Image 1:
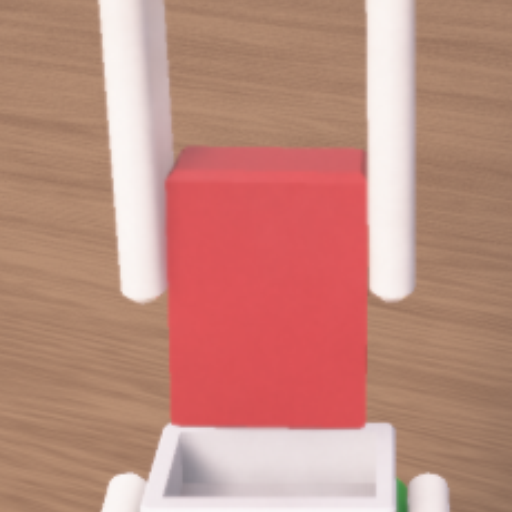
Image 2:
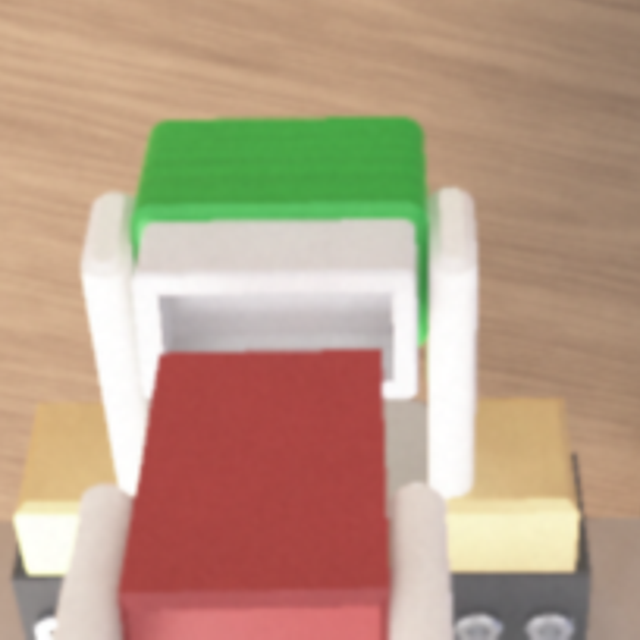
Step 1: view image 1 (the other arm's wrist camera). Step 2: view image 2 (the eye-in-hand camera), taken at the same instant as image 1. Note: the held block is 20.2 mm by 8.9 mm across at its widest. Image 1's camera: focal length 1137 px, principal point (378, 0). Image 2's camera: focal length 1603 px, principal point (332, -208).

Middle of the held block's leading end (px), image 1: (272, 409)
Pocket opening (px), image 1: (273, 463)
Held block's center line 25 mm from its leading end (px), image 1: (271, 190)
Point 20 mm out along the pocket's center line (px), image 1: (269, 297)
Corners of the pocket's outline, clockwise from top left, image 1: (180, 431), (376, 431), (375, 497), (162, 497)
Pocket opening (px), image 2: (277, 338)
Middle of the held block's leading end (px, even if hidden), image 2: (272, 384)
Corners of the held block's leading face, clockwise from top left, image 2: (168, 353), (373, 349), (375, 414), (173, 418)
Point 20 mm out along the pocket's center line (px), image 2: (263, 506)
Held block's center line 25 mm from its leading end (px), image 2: (258, 608)
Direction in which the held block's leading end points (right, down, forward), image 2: [0.01, -0.34, 0.94]
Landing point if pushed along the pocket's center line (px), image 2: (276, 335)
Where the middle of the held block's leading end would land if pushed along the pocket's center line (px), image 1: (273, 460)
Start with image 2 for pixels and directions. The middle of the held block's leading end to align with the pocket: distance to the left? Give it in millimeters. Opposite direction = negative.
0
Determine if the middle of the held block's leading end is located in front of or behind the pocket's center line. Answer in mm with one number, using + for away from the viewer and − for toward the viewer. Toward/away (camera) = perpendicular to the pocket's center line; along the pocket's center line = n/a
0
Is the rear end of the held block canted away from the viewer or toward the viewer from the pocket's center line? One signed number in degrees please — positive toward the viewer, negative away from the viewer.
3
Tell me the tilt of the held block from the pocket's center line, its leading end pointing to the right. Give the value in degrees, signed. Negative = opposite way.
-1
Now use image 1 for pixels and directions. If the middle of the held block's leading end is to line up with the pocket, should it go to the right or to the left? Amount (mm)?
0 mm
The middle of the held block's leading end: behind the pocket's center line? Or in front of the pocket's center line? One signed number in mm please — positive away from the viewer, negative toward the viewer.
0
